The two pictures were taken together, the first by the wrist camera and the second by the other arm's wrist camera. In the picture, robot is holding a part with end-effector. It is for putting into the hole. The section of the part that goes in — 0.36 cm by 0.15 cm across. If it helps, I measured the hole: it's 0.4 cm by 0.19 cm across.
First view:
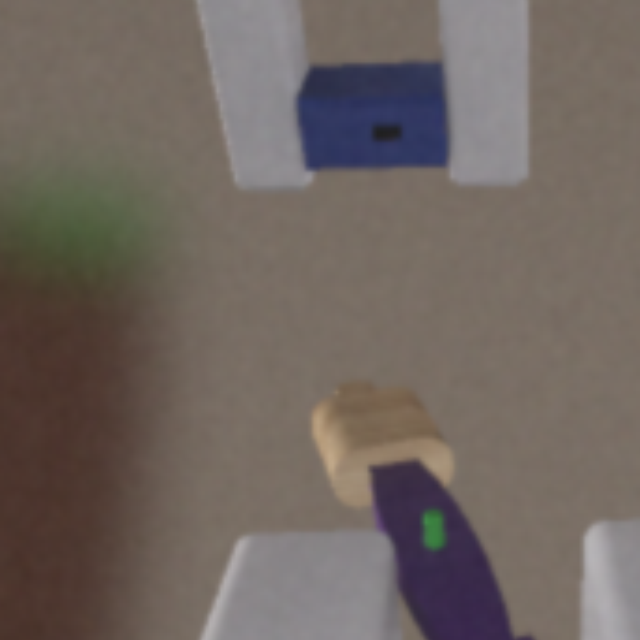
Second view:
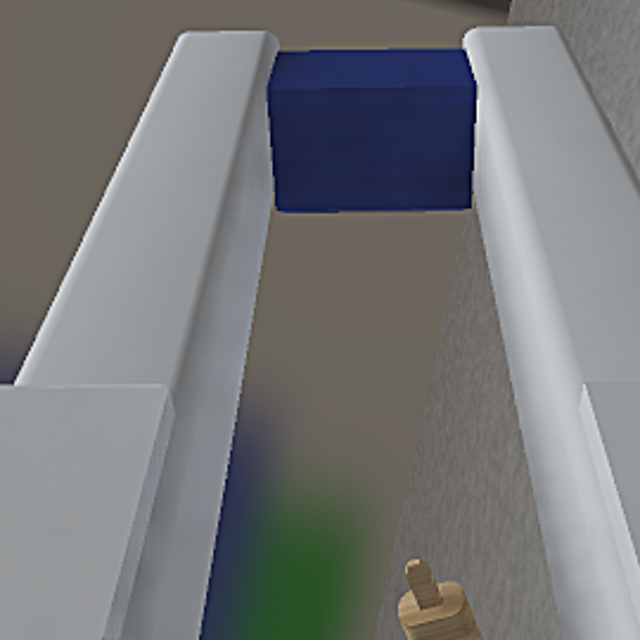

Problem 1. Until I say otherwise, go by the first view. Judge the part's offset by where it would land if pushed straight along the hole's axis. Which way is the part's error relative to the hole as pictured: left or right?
Right
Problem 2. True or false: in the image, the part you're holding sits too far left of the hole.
False
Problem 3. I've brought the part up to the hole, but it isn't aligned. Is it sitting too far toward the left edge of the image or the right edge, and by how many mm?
The right edge, 3 mm
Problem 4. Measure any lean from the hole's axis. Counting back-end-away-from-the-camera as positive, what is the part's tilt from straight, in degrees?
-14 degrees
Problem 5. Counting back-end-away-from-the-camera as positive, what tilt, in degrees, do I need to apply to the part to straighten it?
14 degrees
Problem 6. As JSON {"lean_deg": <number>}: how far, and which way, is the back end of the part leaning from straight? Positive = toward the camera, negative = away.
{"lean_deg": 14}
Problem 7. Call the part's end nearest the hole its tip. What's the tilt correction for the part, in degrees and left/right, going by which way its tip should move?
15° right
